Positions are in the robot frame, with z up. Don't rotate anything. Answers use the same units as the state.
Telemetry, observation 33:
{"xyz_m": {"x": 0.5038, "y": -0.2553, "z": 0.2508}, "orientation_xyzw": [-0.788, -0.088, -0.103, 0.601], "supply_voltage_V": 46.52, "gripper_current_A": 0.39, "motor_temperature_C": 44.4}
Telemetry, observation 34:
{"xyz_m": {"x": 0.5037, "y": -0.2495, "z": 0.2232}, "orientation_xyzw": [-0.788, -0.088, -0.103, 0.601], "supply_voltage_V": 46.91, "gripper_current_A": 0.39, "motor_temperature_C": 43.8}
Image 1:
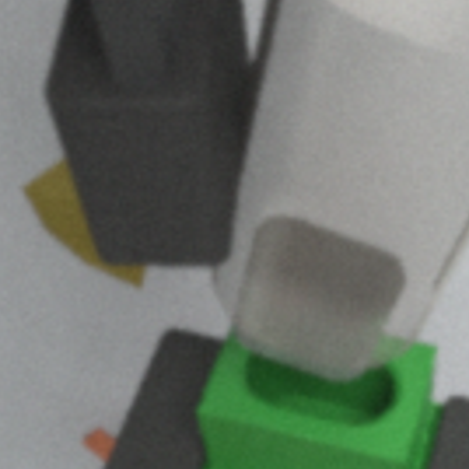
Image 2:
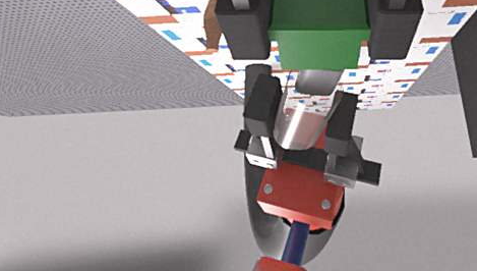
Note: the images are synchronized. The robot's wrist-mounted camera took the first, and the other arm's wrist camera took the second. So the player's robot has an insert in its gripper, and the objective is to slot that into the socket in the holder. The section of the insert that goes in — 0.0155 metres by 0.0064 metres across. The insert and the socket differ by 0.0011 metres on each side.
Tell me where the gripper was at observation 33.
{"x": 0.5038, "y": -0.2553, "z": 0.2508}
